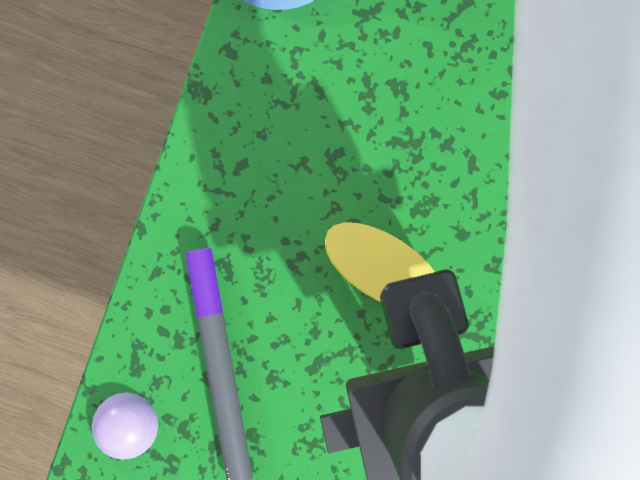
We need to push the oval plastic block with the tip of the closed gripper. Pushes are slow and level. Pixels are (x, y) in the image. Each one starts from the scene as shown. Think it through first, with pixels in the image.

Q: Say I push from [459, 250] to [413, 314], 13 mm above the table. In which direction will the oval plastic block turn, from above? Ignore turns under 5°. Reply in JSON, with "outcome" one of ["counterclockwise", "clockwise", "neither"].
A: Center of mass: [381, 267]
Looking along the push, its line passes 32 mm left of the center of mass.
Pushing on the left turns it clockwise.
Answer: {"outcome": "clockwise"}

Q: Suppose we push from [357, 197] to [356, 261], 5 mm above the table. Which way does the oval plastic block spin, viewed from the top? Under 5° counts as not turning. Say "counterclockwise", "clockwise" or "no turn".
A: Center of mass: [381, 267]
Looking along the push, its line passes 14 mm right of the center of mass.
Pushing on the right turns it counterclockwise.
Answer: counterclockwise

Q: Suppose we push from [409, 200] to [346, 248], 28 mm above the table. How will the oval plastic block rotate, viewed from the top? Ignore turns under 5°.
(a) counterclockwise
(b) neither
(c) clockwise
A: Center of mass: [381, 267]
Looking along the push, its line passes 22 mm right of the center of mass.
Pushing on the right turns it counterclockwise.
Answer: a

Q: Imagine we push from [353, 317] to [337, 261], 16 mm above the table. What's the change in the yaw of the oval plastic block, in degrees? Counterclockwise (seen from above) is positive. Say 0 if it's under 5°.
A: Center of mass: [381, 267]
Looking along the push, its line passes 25 mm left of the center of mass.
Pushing on the left turns it clockwise.
Answer: -25

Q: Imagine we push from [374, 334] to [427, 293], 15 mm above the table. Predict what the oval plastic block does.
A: Center of mass: [381, 267]
Looking along the push, its line passes 29 mm right of the center of mass.
Pushing on the right turns it counterclockwise.
Answer: It slides, and turns counterclockwise by about 25° (seen from above).
